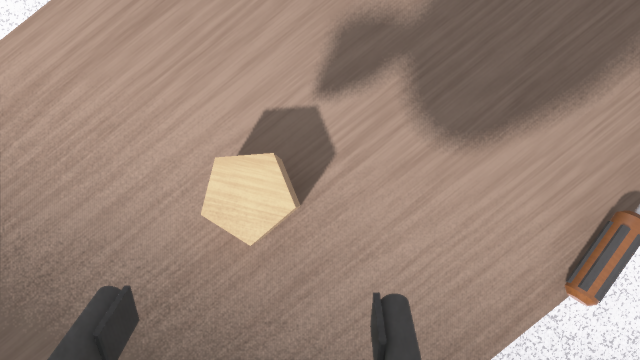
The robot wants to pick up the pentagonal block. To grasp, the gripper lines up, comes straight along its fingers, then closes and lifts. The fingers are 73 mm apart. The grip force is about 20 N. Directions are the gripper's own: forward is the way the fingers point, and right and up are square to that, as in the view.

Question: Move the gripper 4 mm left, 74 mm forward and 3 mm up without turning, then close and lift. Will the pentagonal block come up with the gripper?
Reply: No.
